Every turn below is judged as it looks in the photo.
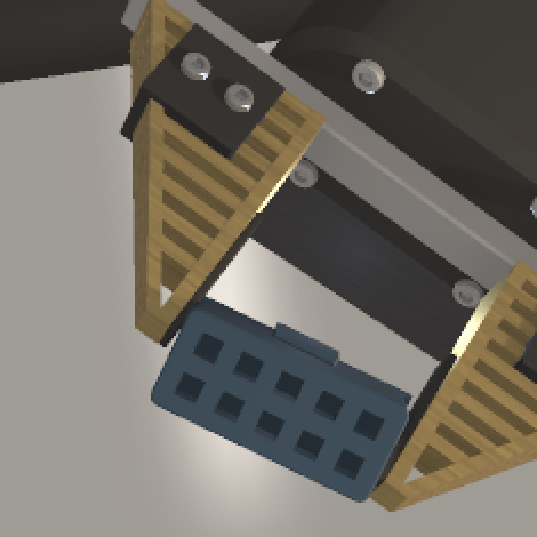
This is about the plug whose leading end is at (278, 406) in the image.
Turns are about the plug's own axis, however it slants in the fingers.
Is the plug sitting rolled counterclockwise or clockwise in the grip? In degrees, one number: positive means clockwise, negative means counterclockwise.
-10
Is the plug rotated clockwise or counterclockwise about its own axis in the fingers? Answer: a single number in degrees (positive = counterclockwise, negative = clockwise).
10
